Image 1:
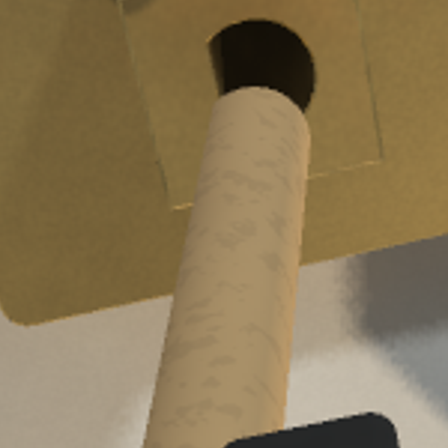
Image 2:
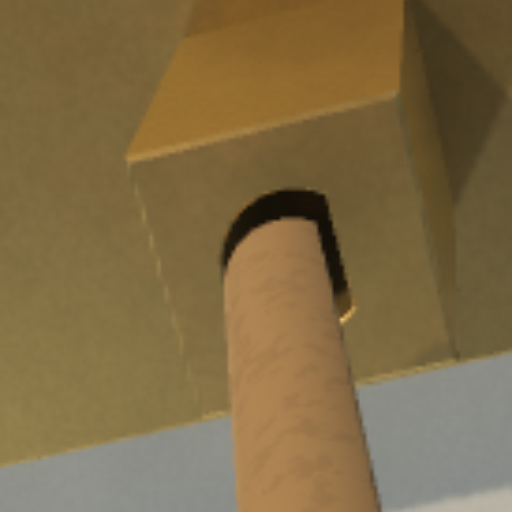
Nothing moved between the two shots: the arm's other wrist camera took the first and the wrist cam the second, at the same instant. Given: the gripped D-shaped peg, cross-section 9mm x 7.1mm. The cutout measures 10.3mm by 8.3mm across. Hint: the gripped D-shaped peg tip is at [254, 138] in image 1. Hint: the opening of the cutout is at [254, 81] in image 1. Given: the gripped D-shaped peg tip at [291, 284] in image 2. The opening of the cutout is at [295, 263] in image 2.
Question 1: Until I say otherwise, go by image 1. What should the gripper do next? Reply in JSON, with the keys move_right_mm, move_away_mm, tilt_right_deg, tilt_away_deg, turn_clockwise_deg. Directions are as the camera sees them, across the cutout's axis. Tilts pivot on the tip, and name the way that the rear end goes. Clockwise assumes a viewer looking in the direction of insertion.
{"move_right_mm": 0.5, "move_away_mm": -1.3, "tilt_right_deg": 6, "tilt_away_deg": -1, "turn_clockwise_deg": 0}
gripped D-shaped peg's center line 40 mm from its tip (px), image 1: [214, 398]
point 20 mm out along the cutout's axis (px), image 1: [264, 177]
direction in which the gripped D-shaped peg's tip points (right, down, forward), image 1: [0.12, -0.64, 0.76]
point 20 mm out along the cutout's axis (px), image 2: [277, 359]
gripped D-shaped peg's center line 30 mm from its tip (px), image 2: [316, 441]
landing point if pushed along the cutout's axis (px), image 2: [299, 244]
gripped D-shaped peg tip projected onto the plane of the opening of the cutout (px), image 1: [250, 97]
